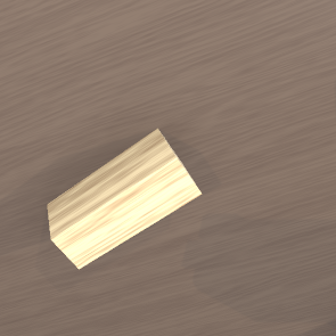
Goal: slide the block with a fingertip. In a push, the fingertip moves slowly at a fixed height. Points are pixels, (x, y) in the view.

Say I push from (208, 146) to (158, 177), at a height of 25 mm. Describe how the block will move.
It slides along with almost no turn.
